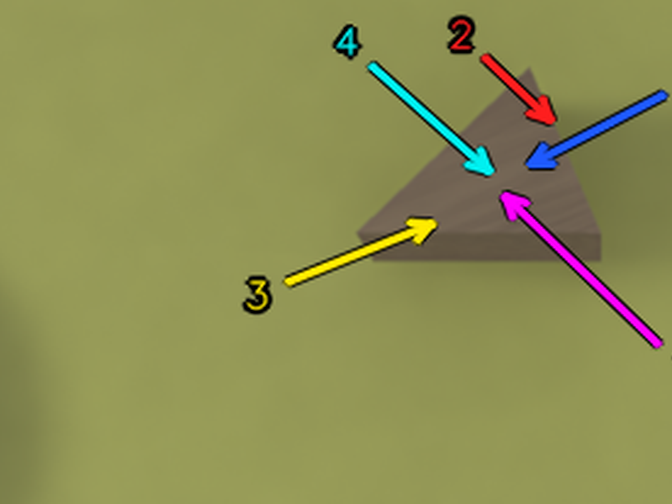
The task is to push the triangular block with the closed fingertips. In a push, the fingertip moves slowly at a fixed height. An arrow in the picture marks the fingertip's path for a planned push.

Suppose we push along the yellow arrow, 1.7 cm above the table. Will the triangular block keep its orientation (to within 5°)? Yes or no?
Yes
